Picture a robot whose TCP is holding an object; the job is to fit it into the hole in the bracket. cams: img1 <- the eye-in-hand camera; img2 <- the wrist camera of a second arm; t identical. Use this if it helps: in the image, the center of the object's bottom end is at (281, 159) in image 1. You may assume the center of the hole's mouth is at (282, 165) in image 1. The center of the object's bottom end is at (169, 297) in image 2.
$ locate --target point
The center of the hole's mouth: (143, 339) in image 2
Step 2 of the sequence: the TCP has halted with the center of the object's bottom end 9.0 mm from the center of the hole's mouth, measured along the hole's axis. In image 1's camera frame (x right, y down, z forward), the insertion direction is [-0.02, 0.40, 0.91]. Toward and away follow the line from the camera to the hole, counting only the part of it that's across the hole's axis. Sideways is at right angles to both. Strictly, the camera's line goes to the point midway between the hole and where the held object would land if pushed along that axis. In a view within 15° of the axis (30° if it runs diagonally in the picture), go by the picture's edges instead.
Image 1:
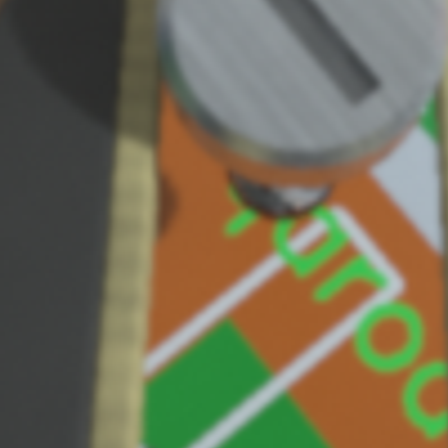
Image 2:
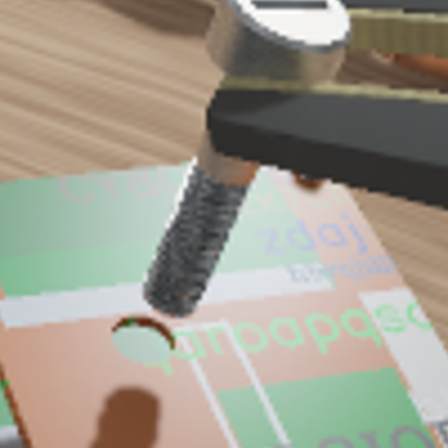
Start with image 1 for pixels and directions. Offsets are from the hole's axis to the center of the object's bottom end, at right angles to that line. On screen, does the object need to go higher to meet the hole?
Yes

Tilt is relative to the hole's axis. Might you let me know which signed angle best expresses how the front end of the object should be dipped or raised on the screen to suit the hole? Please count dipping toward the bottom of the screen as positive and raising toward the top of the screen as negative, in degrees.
+5.6°

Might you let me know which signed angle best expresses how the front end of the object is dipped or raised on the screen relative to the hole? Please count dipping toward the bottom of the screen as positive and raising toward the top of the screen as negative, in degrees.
-5.6°

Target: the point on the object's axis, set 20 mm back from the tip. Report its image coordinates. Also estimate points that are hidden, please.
(289, 111)

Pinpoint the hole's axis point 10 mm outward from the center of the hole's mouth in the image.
(282, 131)

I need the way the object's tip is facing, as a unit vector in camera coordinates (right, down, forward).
[-0.05, 0.31, 0.95]

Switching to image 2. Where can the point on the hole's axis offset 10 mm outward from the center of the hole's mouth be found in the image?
(157, 286)

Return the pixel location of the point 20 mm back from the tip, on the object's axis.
(217, 184)

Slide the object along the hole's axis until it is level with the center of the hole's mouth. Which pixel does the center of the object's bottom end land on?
(155, 344)

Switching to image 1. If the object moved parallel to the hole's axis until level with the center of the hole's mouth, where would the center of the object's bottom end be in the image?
(281, 188)
